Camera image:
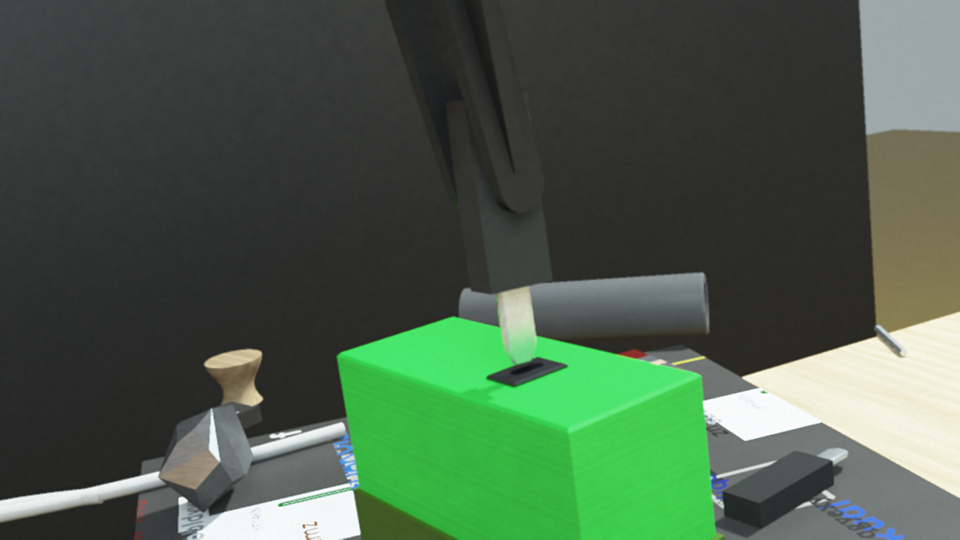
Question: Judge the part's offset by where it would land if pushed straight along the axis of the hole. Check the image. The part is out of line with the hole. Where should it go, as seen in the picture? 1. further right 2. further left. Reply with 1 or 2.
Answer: 1
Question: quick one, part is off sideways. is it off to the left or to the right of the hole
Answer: to the left
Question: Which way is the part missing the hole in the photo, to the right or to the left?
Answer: It's missing it to the left.
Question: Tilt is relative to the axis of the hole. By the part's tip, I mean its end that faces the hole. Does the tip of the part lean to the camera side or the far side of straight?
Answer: It leans to the camera side, by 5°.
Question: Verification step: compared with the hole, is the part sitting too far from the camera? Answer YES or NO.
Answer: NO
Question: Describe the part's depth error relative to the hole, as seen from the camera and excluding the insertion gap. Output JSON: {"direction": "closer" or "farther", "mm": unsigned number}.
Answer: {"direction": "closer", "mm": 1.4}
